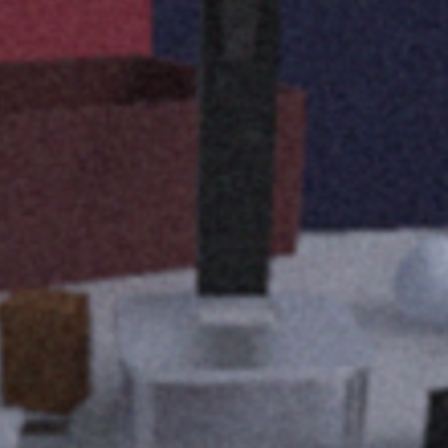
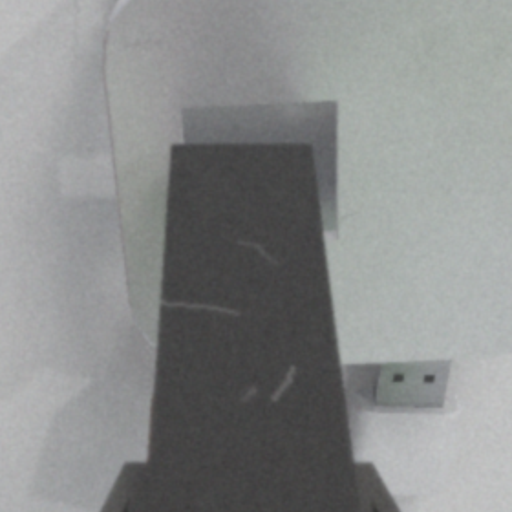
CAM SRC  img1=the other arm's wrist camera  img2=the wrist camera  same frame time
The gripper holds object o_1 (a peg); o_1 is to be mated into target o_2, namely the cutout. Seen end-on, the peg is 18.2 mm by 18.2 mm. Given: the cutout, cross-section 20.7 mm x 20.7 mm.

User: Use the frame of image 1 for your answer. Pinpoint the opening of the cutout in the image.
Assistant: (237,312)

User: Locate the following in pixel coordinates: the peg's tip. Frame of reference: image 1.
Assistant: (230,287)

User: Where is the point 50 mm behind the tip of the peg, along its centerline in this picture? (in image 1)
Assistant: (236,83)

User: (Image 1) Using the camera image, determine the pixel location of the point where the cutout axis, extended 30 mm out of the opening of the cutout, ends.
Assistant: (241,194)

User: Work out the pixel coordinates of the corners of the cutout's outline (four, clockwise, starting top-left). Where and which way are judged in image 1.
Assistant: (194,301), (271,300), (283,323), (201,324)

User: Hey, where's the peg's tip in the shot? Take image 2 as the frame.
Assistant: (240,206)

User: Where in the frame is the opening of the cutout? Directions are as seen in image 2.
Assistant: (261,176)

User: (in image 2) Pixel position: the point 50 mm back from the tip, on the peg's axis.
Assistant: (247,439)

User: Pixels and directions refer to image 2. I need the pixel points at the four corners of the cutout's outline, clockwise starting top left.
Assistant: (179,108), (338,100), (337,239), (190,246)

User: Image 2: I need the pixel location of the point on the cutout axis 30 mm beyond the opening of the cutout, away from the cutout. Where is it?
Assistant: (268,293)

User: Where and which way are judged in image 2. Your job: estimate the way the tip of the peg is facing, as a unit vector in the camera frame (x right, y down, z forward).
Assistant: [0.00, -0.61, 0.80]

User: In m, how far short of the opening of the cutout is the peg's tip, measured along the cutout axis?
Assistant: 0.006 m

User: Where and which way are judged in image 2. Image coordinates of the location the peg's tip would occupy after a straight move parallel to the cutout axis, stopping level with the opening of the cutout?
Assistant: (240,187)

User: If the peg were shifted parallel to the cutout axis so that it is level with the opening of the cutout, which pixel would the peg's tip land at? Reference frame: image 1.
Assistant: (230,308)

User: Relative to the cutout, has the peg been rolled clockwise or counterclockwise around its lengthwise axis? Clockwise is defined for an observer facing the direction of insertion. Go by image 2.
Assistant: clockwise

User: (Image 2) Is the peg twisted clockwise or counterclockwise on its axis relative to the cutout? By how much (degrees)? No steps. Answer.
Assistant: clockwise, 3.1 degrees

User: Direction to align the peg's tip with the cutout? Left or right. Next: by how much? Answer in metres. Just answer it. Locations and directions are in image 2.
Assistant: right, 0.003 m

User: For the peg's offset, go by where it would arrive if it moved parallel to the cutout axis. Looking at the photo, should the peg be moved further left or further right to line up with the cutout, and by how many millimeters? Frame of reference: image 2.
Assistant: Further right, 3 mm

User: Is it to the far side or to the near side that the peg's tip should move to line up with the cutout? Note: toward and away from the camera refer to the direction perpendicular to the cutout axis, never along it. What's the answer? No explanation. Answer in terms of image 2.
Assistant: near side

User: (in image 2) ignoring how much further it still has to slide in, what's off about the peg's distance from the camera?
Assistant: it's too far
